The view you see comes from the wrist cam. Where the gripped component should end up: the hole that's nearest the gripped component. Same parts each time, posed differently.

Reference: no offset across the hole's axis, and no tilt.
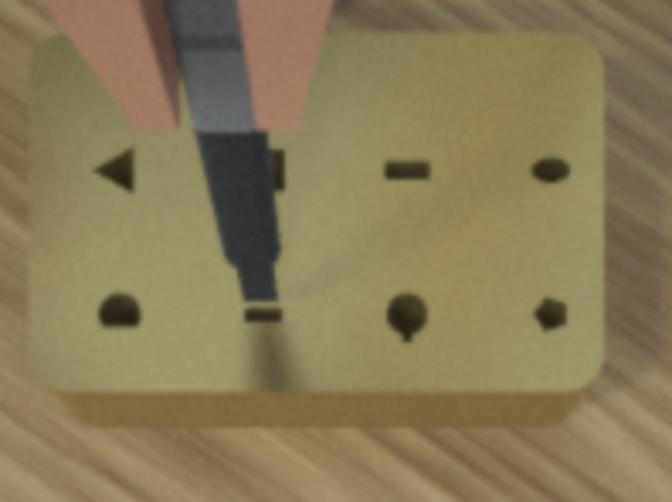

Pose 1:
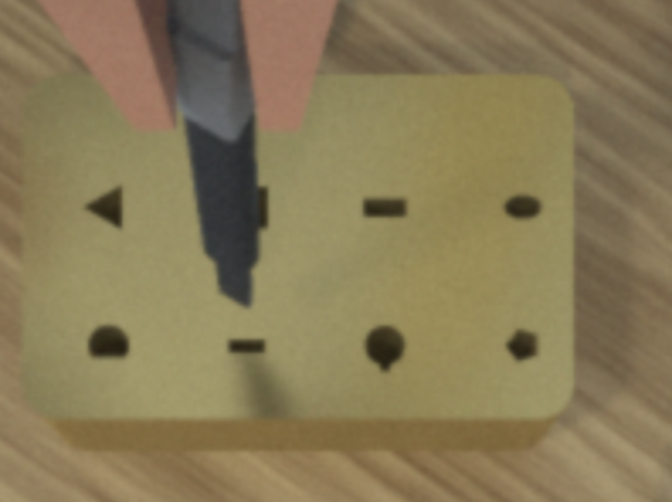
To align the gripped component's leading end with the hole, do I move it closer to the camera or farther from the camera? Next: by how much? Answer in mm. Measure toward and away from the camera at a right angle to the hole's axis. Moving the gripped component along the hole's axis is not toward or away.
2.3 mm closer
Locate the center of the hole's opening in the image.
(246,345)
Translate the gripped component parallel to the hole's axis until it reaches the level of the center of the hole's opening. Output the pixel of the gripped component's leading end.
(244,331)

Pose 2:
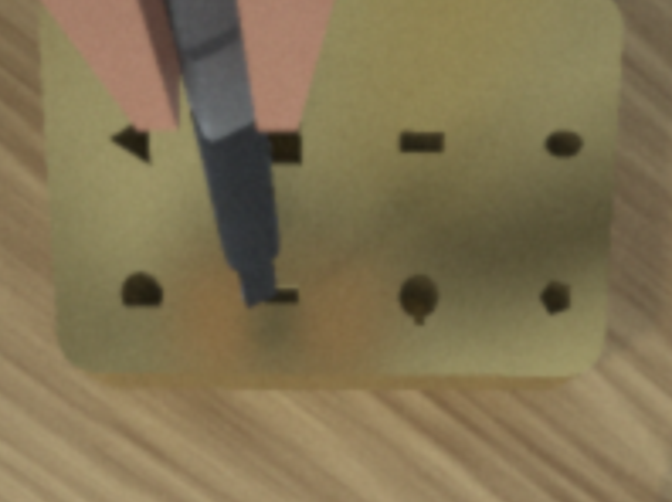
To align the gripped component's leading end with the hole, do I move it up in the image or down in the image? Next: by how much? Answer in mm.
3.0 mm up
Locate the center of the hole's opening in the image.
(280,295)
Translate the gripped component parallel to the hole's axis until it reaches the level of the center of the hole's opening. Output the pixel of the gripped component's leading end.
(265,315)
